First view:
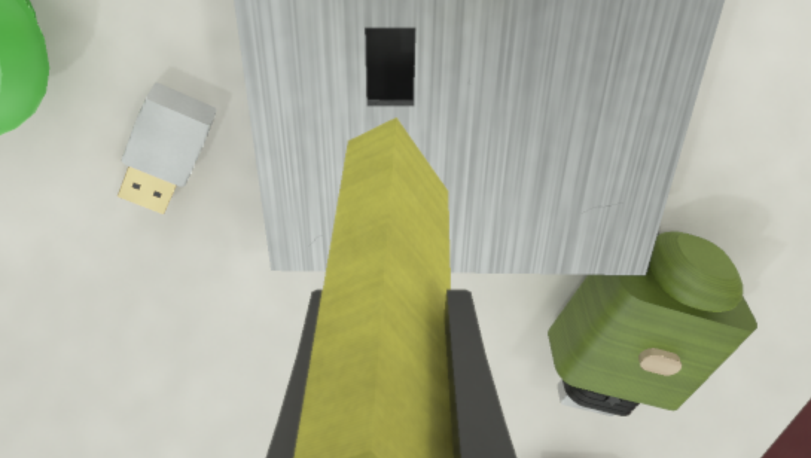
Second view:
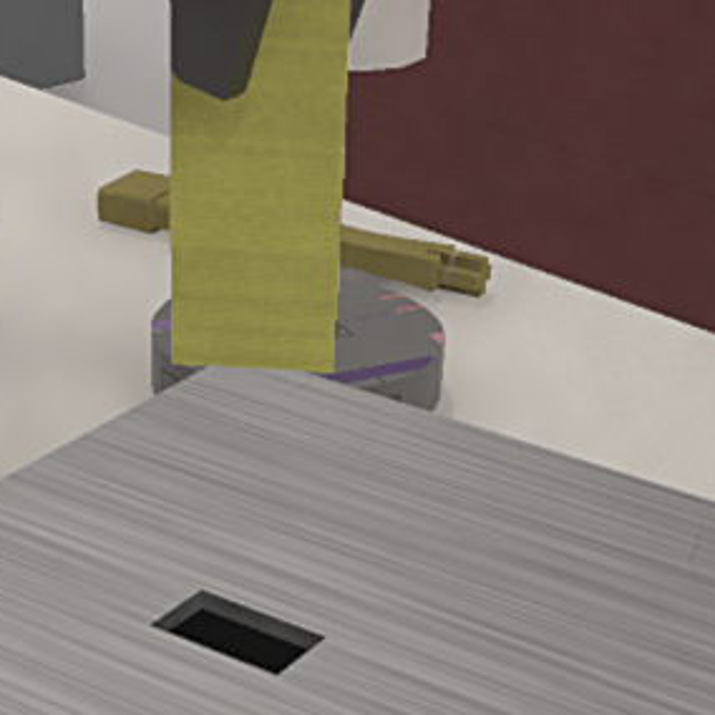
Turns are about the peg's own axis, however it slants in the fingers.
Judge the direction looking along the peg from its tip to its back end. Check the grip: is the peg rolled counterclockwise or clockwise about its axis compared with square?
Clockwise
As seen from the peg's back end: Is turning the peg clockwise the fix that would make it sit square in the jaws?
Yes
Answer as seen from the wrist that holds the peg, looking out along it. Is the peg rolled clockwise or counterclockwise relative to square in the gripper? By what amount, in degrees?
Counterclockwise, 31°
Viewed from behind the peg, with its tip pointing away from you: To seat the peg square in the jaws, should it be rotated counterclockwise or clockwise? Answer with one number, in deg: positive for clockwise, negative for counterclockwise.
31
